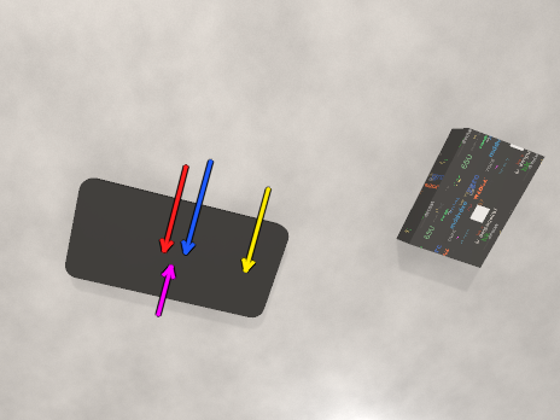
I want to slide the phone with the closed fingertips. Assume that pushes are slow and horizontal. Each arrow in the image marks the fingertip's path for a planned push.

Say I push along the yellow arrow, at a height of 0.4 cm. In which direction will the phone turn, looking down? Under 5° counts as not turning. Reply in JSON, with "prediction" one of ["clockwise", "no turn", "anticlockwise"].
{"prediction": "clockwise"}
